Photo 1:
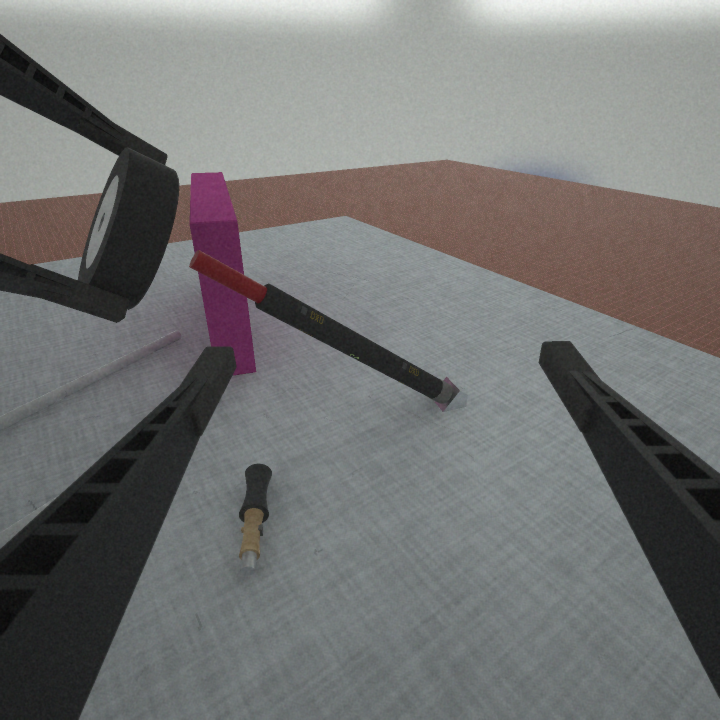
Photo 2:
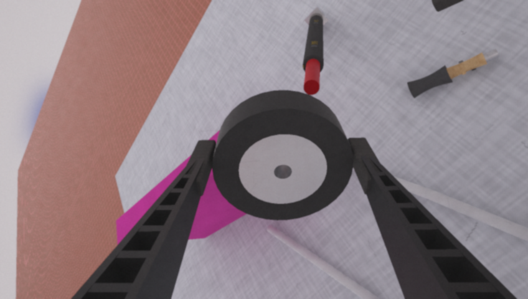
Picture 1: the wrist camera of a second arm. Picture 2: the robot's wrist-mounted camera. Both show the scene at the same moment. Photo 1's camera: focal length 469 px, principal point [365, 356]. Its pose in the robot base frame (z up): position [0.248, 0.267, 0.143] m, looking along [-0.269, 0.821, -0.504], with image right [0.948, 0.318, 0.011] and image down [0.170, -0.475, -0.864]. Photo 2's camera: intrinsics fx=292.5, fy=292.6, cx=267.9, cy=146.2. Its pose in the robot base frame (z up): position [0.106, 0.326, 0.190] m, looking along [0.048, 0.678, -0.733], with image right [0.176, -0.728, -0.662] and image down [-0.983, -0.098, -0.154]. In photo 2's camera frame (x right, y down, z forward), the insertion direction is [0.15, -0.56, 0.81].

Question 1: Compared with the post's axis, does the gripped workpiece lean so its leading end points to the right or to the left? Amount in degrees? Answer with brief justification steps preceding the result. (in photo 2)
Leading end at [280, 147]
10 mm back along its center line: [281, 161]
If it were straight, that would be at [277, 161]
The difference has a component of 4.0 px to the right
At about 2.37 px/mm, that's 4.0 / 2.37 = 1.7 mm
Its tail end leans asin(1.7 / 10) = 10° that way, so its leading end points to the left
Final answer: 10° left
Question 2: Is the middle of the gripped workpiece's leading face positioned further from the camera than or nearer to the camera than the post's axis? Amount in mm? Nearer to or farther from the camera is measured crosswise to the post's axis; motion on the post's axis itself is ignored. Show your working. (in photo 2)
Photo 2: leading end at [280, 147], post at [311, 87]
Photo 1: leading end at [150, 240], post at [194, 258]
Let g be the gap along the axis, d the offset away from photo 2's camera, and s the offset to the right in photo 2
s ≈ -9.6 mm
In photo 2 it looks 27.2 mm out along the axis: 0.39 g + 0.92 d + 0.09 s = 27.2
In photo 1 it looks 16.8 mm out along the axis: 0.98 g + 0.16 d - 0.08 s = 16.8
Solving: g = 12.2 mm, d = 25.3 mm
Final answer: 25.3 mm further
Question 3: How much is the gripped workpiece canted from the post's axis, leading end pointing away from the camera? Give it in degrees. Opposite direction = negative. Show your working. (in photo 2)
If it were straight, the gripped workpiece would be seen about 35° from end-on
It's seen about 34° from end-on
Its tail end leans 35 - 34 = 1° nearer to the camera, so its leading end points further from the camera
Final answer: 1
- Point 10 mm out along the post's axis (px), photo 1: [166, 243]
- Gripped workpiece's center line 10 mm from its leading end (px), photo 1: [122, 230]
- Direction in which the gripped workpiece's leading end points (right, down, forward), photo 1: [0.75, 0.23, 0.62]
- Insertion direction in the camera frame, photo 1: [0.74, 0.39, 0.55]
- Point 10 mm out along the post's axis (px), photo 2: [310, 97]
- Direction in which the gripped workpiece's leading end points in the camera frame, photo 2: [-0.02, -0.56, 0.83]
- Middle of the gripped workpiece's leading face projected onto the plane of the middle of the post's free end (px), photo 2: [283, 133]
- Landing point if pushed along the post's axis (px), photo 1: [180, 256]
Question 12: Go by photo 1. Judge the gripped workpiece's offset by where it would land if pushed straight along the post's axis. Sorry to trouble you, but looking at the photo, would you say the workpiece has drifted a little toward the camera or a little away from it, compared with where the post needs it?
away
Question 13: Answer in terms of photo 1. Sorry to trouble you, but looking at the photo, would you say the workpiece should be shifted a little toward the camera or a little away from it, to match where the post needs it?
toward
